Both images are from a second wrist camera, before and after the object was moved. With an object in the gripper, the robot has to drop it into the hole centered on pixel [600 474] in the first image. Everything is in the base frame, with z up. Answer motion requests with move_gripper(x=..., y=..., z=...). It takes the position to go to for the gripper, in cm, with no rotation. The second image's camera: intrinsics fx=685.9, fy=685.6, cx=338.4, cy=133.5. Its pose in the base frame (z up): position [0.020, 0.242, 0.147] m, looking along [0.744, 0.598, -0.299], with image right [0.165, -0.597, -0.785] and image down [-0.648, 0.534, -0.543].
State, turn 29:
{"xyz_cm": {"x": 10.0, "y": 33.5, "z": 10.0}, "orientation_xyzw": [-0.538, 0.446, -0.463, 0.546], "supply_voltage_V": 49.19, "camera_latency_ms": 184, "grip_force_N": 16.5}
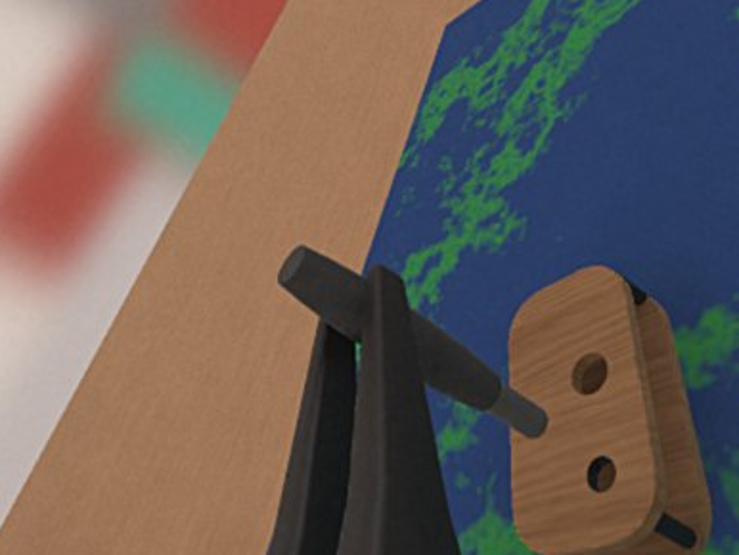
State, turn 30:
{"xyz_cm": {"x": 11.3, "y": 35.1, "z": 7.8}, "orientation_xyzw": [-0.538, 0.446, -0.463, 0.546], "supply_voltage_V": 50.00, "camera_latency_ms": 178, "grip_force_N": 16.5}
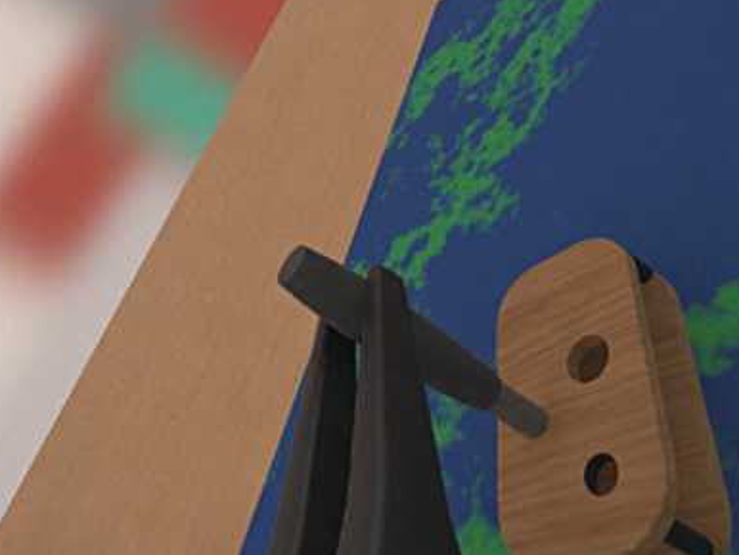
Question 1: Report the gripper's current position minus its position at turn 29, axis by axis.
{"x": 1.3, "y": 1.6, "z": -2.2}
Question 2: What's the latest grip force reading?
16.5 N
